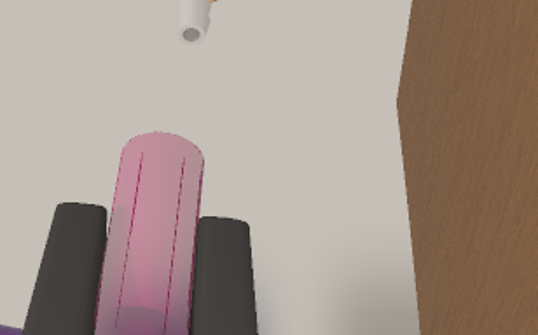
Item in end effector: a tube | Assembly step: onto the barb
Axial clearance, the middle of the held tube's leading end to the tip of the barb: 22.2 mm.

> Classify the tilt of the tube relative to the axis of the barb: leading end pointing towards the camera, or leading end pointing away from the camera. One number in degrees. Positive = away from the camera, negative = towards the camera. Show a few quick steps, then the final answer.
If it were straight, the tube would be seen about 49° from end-on
It's seen about 50° from end-on
Its tail end leans 50 - 49 = 1° away from the camera, so its leading end points towards the camera
=> -1

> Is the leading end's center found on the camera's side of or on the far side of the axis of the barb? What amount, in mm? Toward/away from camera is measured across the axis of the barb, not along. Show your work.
Leading end at (162, 158), barb at (191, 34)
Gap along the axis ≈ 22.2 mm
Pushed straight on, it lands at (173, 47)
Its miss has a component of 14.5 px away from the camera
Scale that way ≈ 5.03 px/mm
Offset = 14.5 / 5.03 = 2.9 mm
=> far side, 2.9 mm
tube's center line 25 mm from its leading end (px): (141, 319)
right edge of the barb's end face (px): (205, 36)
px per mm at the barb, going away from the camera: 5.1
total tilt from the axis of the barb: 2 deg
